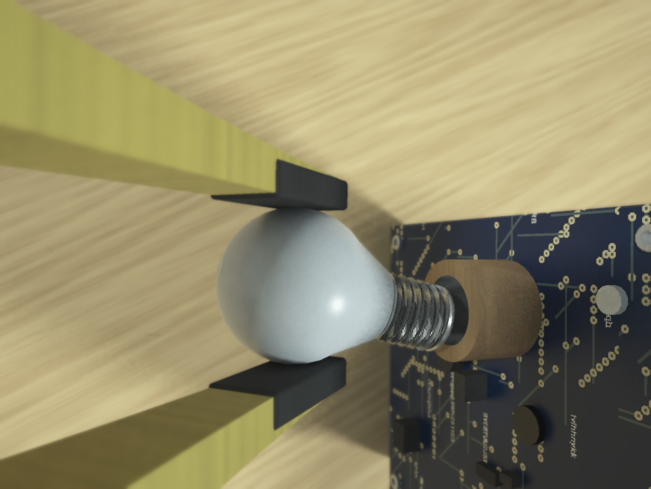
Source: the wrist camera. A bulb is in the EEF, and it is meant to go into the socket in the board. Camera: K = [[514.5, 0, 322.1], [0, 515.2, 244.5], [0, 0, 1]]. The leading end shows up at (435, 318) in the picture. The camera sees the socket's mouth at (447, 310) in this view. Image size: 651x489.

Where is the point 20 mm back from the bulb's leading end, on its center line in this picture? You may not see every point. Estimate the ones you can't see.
(348, 297)
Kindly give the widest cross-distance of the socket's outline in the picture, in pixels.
71
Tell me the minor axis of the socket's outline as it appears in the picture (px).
40
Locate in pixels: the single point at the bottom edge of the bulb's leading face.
(431, 351)
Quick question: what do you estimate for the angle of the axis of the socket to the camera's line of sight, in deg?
56
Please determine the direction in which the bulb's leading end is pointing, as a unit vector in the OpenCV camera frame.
[0.91, 0.25, 0.33]
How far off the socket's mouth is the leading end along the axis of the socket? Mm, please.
2.9 mm
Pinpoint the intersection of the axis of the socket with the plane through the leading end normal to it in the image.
(435, 310)
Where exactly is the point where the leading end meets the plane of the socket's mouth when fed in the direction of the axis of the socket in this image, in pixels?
(447, 318)
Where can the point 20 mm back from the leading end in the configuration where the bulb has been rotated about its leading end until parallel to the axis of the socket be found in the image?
(345, 323)
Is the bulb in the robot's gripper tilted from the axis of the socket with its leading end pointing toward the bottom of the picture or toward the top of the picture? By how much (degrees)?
14° down
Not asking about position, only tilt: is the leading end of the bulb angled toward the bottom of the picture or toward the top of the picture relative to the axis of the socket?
Down
